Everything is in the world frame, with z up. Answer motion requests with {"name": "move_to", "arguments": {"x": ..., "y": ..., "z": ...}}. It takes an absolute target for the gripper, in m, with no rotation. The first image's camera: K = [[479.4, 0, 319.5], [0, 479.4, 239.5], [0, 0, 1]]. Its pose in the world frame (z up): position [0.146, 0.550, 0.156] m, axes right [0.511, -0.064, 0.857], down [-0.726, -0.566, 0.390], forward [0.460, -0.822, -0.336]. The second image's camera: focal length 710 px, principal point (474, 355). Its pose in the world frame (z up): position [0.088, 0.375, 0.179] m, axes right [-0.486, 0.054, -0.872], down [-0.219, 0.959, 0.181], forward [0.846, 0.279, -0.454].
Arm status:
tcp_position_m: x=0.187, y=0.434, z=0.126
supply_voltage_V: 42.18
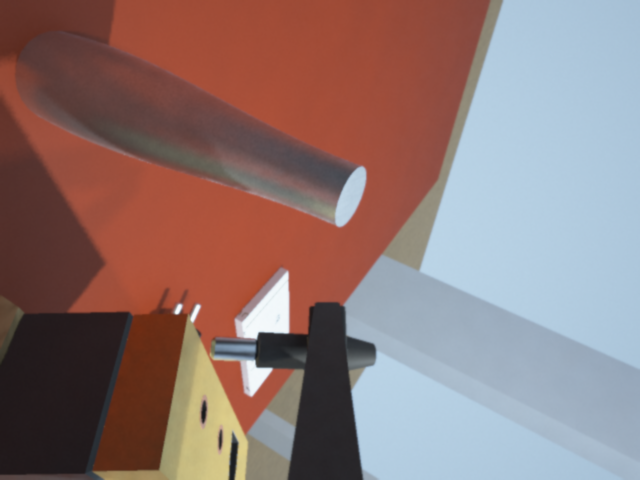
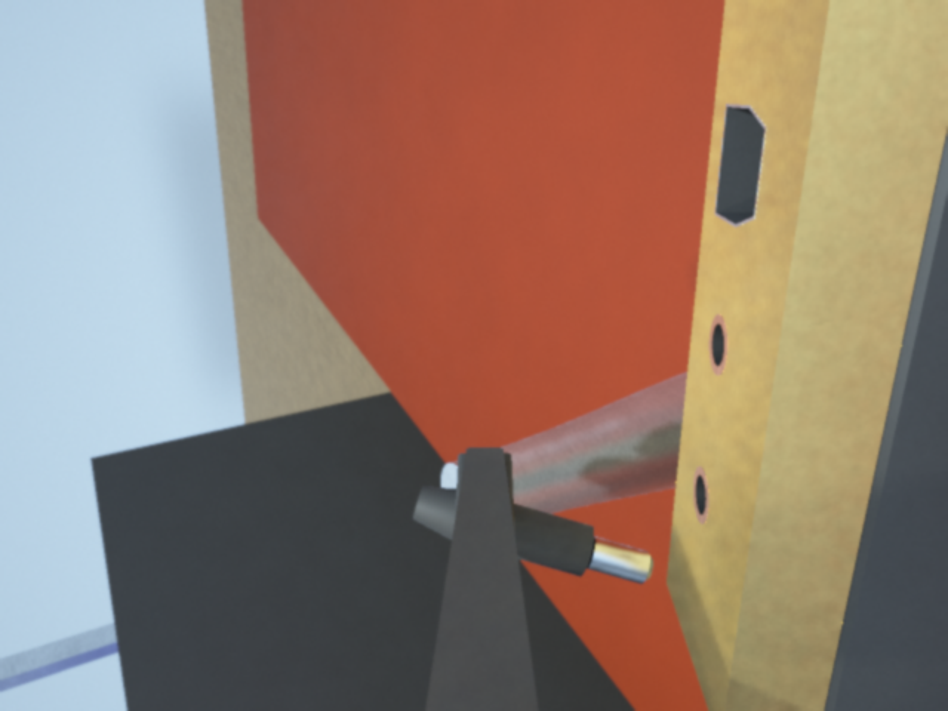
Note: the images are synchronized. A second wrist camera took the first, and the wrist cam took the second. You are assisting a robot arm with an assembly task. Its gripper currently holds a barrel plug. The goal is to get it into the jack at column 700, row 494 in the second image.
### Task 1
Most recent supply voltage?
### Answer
42.18 V
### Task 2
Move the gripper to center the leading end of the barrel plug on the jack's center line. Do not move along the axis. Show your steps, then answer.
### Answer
Now at x=0.187, y=0.434, z=0.126
Move by x=-0.009, y=-0.019, z=0.004
x: 0.187 - 0.009 = 0.178
y: 0.434 - 0.019 = 0.415
z: 0.126 + 0.004 = 0.130
Answer: {"name": "move_to", "arguments": {"x": 0.178, "y": 0.415, "z": 0.130}}
